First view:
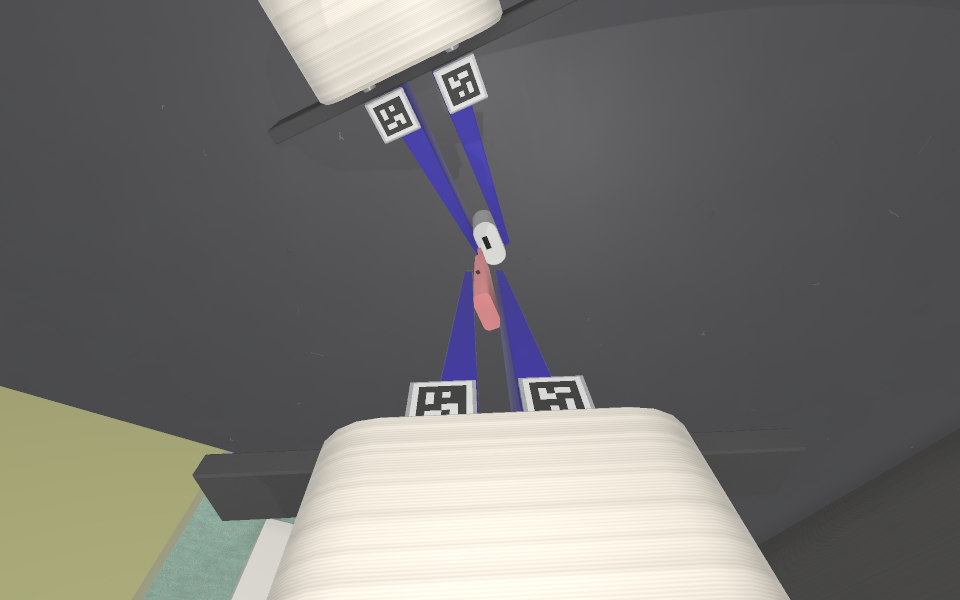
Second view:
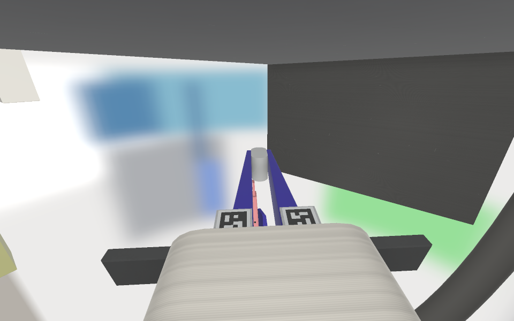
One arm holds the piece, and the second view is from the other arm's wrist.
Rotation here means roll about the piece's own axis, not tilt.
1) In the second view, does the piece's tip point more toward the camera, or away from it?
toward

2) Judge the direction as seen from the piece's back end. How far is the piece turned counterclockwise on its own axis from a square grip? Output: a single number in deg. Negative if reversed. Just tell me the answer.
20
